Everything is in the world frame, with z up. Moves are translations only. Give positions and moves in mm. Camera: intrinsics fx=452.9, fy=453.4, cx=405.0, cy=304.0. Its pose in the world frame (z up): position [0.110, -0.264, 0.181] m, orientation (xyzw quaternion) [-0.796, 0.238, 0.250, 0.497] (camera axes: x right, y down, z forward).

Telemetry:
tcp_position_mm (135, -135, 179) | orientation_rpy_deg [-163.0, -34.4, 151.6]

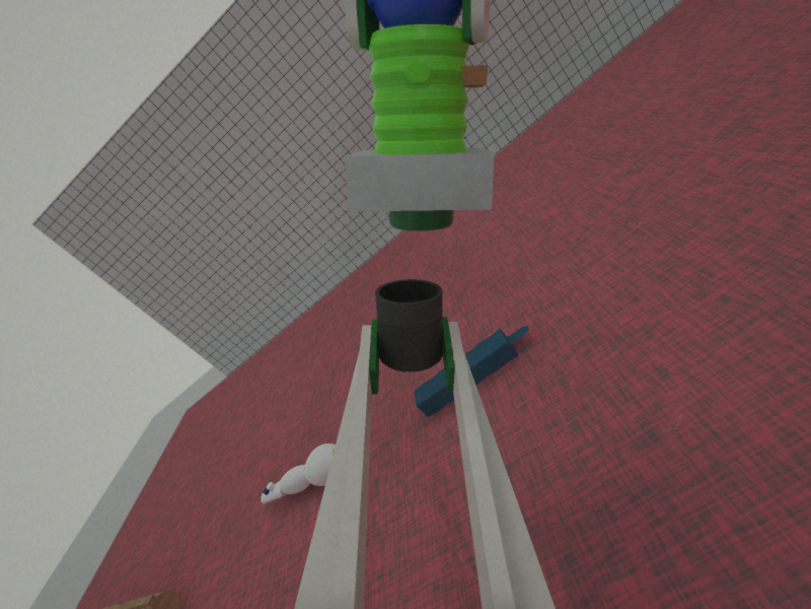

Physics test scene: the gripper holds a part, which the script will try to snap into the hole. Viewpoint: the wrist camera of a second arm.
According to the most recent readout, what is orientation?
[-163.0, -34.4, 151.6]
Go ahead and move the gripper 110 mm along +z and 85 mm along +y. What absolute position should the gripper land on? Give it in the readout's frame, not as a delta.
(135, -50, 289)
